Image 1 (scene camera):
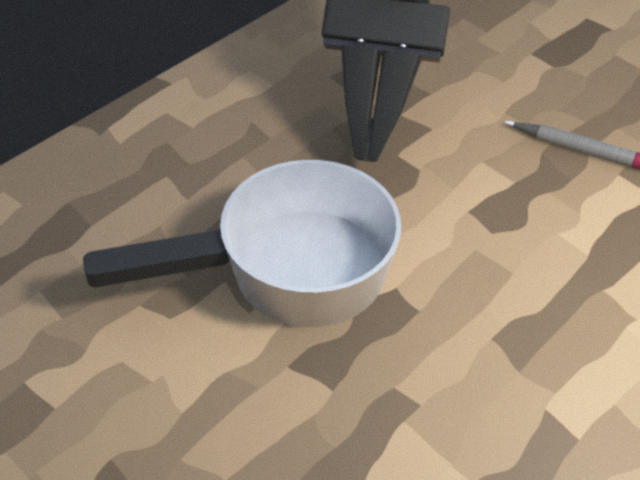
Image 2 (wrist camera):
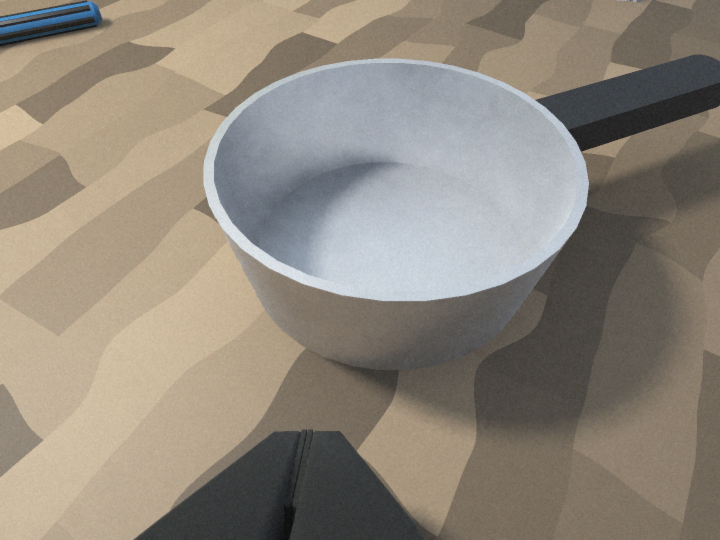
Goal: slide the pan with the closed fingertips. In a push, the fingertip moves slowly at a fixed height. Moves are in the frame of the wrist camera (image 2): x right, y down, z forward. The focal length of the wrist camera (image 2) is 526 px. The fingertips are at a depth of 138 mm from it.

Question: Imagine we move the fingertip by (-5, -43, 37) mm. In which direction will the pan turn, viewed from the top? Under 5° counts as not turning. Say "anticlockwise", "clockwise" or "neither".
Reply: clockwise

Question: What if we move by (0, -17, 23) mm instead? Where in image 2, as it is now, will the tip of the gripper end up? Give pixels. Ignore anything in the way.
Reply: (315, 366)

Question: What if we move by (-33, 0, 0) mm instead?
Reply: (183, 445)

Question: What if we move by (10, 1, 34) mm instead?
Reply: (347, 414)
